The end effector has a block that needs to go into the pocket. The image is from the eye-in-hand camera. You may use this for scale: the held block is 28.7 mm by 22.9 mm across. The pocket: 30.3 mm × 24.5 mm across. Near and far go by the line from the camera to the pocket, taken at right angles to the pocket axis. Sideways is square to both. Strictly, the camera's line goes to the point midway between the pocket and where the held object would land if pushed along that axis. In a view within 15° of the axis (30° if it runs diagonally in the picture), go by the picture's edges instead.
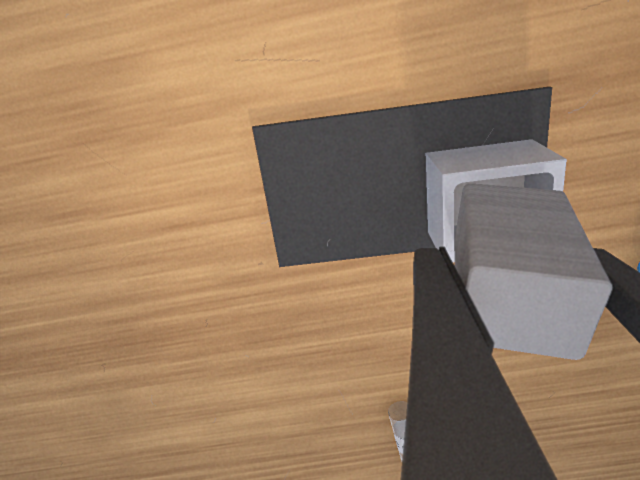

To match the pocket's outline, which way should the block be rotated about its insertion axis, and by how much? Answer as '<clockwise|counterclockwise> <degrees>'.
counterclockwise 8
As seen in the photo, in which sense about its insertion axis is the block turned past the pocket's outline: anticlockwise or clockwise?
clockwise
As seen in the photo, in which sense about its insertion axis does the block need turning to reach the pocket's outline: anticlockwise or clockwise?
anticlockwise
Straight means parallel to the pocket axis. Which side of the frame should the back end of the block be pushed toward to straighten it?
Right
